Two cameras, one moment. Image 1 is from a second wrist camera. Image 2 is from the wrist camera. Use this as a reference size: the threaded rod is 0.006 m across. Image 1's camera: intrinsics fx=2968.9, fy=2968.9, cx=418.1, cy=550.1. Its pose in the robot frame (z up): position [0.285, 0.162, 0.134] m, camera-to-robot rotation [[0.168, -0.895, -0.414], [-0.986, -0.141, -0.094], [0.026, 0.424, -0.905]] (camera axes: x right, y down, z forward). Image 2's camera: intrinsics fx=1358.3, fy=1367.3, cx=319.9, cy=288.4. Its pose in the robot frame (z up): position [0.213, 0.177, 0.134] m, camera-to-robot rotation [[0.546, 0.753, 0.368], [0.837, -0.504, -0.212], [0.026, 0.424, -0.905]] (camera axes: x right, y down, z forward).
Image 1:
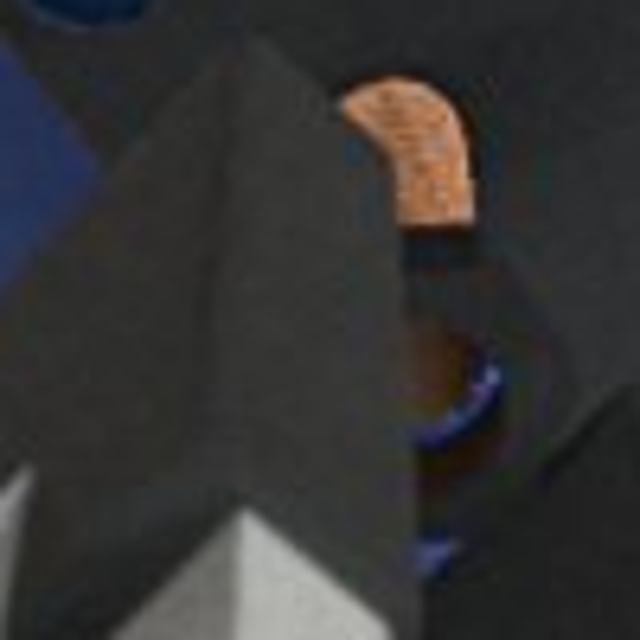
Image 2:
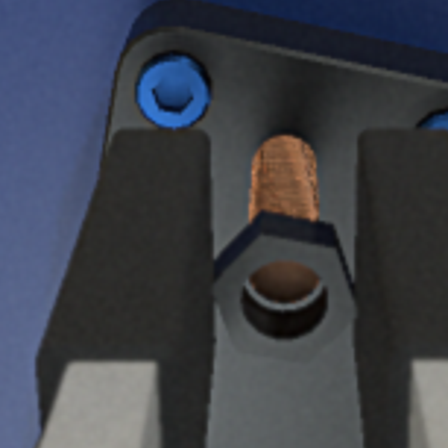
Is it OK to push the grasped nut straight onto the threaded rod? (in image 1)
Yes. It's lined up and straight, so guide it straight on.
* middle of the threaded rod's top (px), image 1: [406, 354]
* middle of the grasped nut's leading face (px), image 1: [406, 356]
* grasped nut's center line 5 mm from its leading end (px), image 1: [409, 411]
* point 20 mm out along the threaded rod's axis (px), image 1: [422, 612]
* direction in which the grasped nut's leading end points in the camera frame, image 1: [-0.03, -0.42, 0.91]
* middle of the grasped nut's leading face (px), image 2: [284, 272]
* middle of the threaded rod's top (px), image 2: [284, 271]
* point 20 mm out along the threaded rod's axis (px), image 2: [285, 401]
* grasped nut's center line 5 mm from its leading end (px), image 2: [284, 300]
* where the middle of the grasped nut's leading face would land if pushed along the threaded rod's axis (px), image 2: [284, 271]
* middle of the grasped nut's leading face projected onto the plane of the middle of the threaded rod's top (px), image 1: [406, 354]
